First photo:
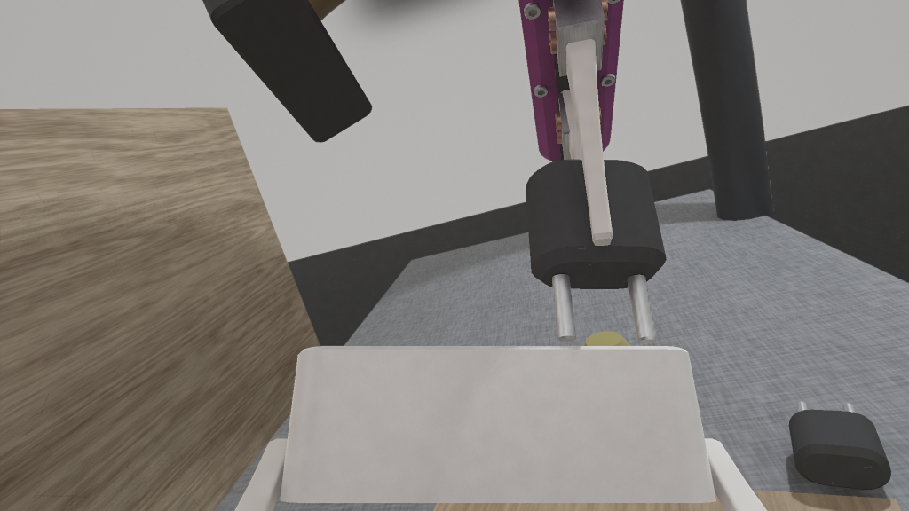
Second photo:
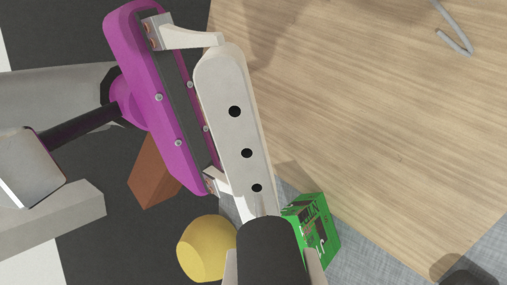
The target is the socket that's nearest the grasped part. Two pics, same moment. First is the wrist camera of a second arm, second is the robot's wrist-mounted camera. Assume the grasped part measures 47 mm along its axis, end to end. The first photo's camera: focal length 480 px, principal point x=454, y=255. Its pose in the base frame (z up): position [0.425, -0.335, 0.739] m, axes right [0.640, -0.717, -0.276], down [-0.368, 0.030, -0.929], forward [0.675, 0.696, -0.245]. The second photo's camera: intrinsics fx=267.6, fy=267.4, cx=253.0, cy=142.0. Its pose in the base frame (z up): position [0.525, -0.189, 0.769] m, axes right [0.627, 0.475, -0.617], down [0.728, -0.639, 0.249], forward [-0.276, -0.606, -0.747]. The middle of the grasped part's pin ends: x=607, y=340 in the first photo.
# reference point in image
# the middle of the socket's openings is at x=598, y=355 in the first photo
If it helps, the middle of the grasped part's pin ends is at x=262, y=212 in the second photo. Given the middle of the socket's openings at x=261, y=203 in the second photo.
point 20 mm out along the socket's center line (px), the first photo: x=589, y=275
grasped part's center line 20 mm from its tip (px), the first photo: x=596, y=264
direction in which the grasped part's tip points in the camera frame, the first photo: [-0.01, 0.89, -0.45]
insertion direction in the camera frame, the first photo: [0.00, 0.92, -0.39]
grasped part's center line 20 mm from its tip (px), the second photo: x=268, y=248
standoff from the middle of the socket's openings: 3.5 mm
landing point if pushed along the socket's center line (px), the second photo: x=262, y=207
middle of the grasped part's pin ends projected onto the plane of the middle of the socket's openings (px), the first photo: x=609, y=355
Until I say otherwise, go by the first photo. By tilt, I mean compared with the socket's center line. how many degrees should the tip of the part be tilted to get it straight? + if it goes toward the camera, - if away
-4°
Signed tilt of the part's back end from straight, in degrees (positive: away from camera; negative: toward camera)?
+4°
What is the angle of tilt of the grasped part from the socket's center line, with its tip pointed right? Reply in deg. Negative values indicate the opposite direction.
+1
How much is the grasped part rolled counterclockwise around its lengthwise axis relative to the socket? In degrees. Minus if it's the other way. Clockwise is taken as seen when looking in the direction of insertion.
0
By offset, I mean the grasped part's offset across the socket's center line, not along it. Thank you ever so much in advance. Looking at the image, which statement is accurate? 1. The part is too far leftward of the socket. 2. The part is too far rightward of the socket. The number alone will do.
2
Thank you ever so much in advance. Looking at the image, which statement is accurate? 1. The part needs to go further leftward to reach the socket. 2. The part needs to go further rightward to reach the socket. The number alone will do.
1
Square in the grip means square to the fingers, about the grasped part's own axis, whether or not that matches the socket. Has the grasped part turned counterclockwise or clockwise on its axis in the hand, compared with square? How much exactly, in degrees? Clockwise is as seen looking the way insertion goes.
14 degrees counterclockwise
